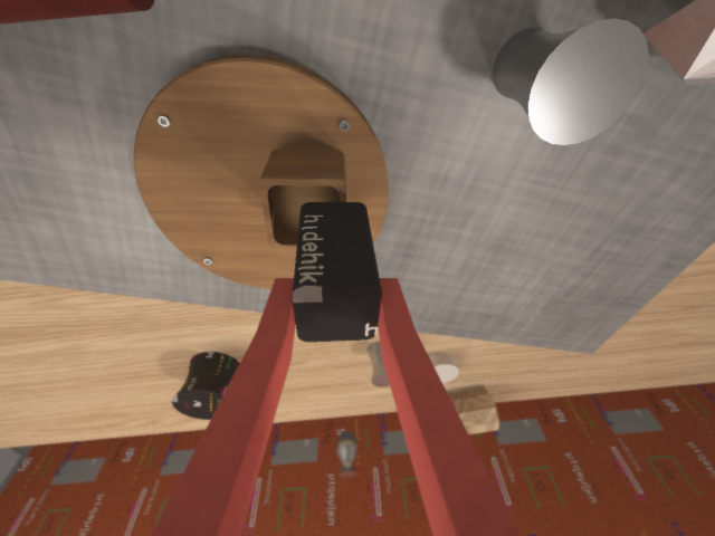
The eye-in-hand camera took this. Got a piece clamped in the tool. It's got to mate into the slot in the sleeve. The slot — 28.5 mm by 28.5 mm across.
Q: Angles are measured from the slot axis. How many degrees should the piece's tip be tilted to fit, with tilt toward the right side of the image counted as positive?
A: 2.1°

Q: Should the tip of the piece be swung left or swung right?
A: It should be swung right.

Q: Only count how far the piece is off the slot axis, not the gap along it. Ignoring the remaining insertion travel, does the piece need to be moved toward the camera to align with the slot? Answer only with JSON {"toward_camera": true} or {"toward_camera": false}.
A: {"toward_camera": true}

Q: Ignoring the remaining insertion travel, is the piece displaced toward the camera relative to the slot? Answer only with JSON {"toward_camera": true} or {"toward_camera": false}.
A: {"toward_camera": false}

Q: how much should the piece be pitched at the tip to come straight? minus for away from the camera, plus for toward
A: -2.6°

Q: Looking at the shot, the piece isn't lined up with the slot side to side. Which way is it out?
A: Right

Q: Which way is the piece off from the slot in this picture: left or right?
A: right

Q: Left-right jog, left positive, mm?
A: 12 mm
